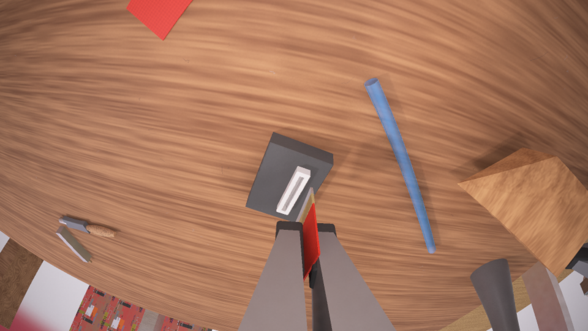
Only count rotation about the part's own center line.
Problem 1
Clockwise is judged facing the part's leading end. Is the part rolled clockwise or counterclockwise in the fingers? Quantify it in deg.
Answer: counterclockwise, 13°
